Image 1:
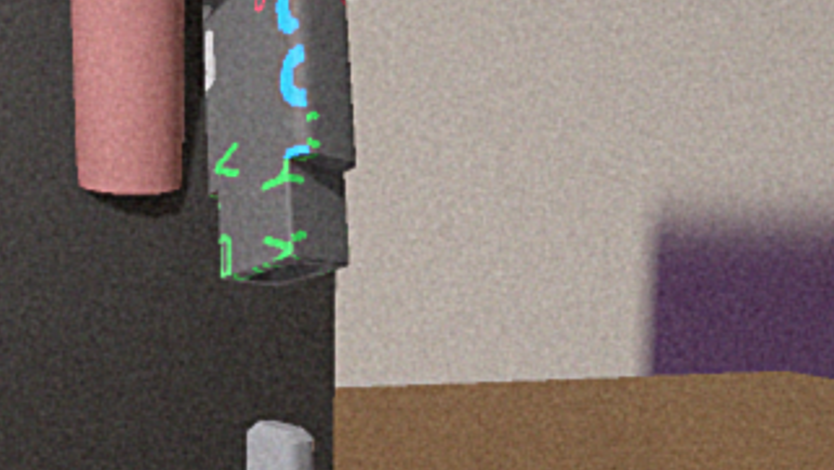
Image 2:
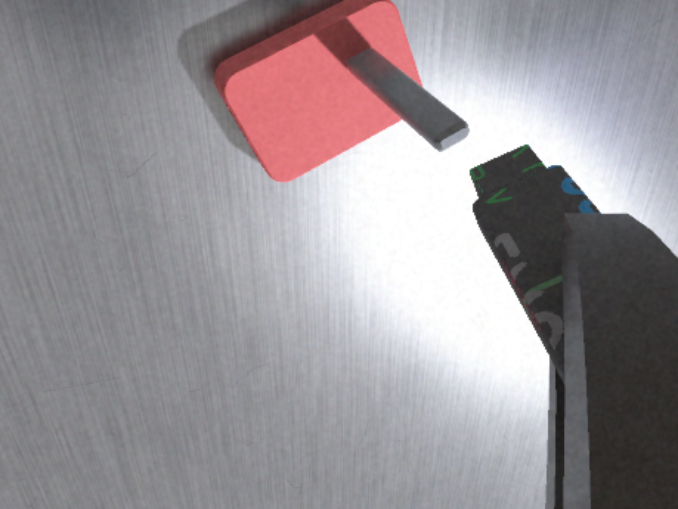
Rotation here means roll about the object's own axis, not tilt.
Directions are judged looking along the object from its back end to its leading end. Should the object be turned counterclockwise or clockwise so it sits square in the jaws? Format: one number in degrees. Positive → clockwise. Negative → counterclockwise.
17.2
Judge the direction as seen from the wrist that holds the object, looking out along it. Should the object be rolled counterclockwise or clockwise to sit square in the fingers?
clockwise
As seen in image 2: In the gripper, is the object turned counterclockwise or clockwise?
counterclockwise
